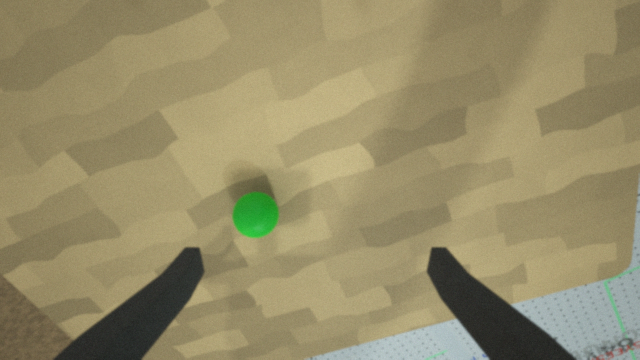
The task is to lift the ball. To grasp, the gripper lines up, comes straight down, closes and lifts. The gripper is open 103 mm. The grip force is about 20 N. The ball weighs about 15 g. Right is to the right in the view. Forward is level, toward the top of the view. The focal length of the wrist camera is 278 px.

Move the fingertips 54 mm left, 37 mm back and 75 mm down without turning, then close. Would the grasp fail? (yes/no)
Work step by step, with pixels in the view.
Open fingertips: (175, 234) and (312, 234)
Their height above the table: 34 mm
Way in: clear.
The fingers overlap it by 3 mm from their tips.
They meet a corner or a slope.
That's too steep for friction to hold.
Answer: yes
